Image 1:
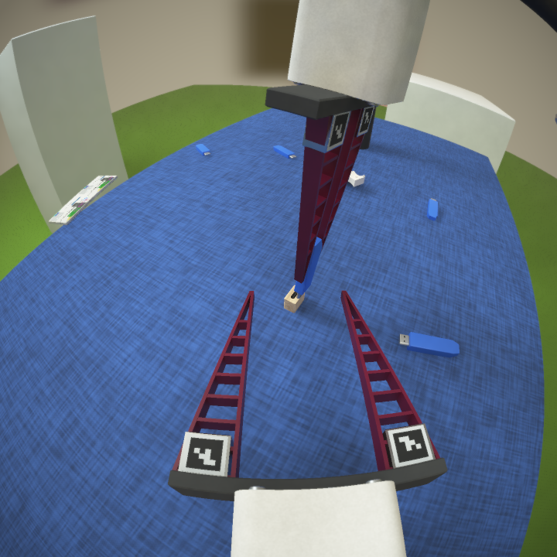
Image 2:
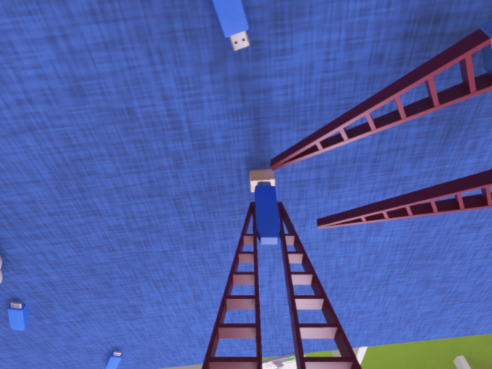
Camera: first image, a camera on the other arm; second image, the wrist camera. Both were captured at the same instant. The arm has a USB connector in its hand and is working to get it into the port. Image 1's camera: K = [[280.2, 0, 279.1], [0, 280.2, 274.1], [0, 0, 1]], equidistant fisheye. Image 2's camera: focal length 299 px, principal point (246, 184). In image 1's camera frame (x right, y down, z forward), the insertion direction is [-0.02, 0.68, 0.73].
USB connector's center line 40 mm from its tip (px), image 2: (268, 230)

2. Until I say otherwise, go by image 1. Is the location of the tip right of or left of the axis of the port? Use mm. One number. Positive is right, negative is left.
4
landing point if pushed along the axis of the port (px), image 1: (300, 297)
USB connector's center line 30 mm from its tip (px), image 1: (309, 263)

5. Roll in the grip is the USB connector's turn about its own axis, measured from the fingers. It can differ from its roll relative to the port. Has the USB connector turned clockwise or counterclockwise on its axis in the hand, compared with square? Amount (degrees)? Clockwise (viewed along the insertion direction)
0 degrees
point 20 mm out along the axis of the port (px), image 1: (296, 274)
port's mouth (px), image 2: (262, 185)
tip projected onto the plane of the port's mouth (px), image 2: (263, 180)
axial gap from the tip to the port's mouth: 2 mm
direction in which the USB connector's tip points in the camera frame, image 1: [-0.12, 0.68, 0.73]
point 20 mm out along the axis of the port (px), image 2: (266, 208)

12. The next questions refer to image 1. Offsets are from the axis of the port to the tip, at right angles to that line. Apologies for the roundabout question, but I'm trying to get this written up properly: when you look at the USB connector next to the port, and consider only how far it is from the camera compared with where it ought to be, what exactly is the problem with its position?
It's too close to the camera
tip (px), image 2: (264, 183)
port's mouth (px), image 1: (294, 294)
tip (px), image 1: (300, 294)

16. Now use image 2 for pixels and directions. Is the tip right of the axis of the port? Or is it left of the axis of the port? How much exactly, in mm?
right, 1 mm

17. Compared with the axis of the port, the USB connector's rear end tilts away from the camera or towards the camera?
towards

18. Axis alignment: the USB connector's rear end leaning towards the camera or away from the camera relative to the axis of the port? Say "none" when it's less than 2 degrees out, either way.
towards
